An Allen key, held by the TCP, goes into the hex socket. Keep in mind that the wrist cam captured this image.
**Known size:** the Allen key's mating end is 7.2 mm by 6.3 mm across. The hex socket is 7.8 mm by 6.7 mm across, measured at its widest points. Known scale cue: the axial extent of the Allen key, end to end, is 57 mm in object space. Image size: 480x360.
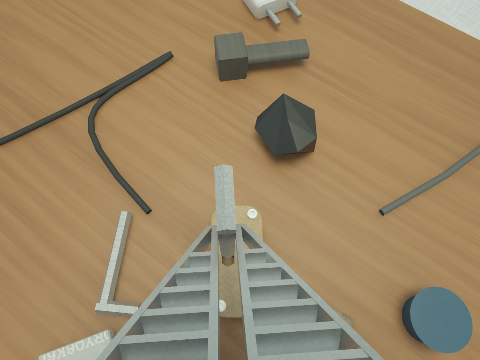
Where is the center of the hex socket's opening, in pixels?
(228,259)
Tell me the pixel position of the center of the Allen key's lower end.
(227,251)
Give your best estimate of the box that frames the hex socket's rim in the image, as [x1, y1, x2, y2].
[221, 252, 234, 266]
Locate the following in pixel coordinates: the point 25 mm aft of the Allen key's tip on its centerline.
(227,240)
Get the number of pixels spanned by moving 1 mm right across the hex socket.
1.9
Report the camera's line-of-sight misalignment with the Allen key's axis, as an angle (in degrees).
10
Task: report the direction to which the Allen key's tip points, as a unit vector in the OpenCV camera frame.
[-0.03, 0.37, 0.93]
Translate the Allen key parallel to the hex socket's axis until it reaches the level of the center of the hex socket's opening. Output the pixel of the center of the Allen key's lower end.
(227,258)
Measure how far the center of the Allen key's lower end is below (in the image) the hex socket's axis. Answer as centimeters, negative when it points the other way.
-0.06
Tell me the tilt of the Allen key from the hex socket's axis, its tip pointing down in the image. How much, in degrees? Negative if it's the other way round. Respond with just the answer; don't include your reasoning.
0
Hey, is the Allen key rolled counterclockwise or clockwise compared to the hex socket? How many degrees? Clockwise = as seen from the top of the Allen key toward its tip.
3 degrees counterclockwise
